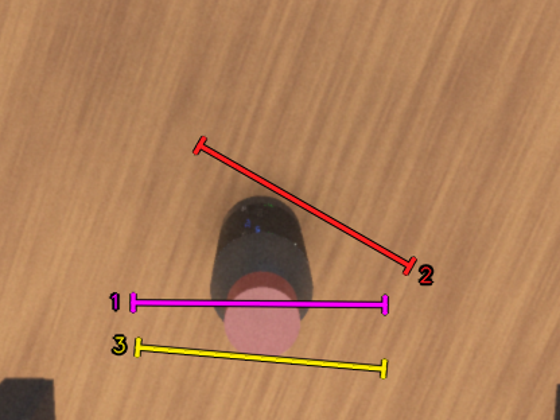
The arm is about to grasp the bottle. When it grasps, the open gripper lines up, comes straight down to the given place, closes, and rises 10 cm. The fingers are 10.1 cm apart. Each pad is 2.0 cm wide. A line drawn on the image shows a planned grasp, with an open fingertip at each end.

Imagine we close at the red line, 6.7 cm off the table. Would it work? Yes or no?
No
